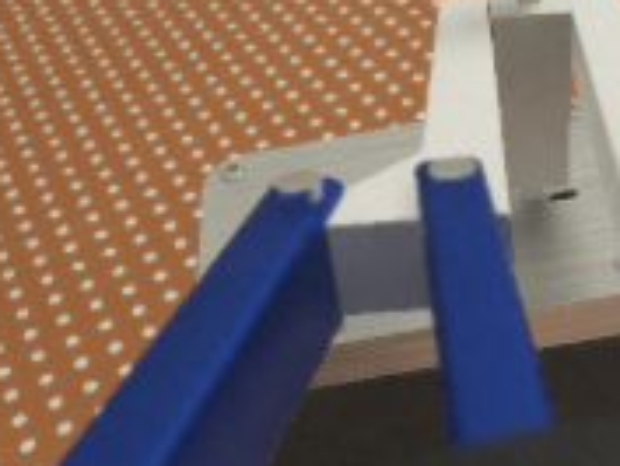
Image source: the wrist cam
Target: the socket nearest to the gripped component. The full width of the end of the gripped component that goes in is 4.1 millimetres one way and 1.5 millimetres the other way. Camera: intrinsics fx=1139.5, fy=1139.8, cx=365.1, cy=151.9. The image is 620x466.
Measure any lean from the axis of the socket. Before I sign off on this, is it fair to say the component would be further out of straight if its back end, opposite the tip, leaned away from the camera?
No

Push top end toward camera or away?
away

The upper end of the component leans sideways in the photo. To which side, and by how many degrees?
Right, 3°

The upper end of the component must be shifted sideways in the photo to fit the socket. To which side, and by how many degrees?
Left, 3°

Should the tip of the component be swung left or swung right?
It should be swung right.

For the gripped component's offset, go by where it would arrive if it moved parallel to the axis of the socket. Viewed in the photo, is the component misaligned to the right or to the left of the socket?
Left

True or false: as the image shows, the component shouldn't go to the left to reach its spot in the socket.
True
